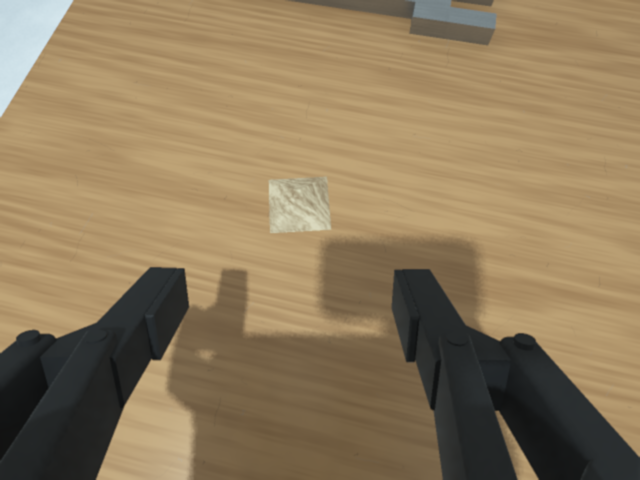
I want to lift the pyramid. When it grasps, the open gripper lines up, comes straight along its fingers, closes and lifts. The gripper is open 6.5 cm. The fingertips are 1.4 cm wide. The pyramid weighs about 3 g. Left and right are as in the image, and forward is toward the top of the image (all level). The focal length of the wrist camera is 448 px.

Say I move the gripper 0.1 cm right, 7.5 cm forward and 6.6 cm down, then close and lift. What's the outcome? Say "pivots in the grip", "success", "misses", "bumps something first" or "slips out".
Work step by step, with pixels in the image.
Open fingertips: (241, 184) and (366, 184)
Their height above the table: 1.2 cm
Way in: clear.
The fingers overlap it by 0.6 cm from their tips.
They meet a corner or a slope.
That's too steep for friction to hold.
Answer: slips out

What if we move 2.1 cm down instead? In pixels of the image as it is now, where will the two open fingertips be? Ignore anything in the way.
(203, 304) and (383, 305)

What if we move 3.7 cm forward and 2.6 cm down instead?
(215, 217) and (377, 218)

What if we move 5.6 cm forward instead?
(205, 139) and (382, 140)

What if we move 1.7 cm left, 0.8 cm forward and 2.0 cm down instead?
(156, 283) and (335, 284)

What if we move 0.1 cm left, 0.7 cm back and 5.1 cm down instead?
(216, 340) and (372, 341)

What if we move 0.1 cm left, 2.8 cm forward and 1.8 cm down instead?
(206, 229) and (377, 230)

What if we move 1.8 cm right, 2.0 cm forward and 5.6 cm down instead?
(267, 280) and (412, 281)
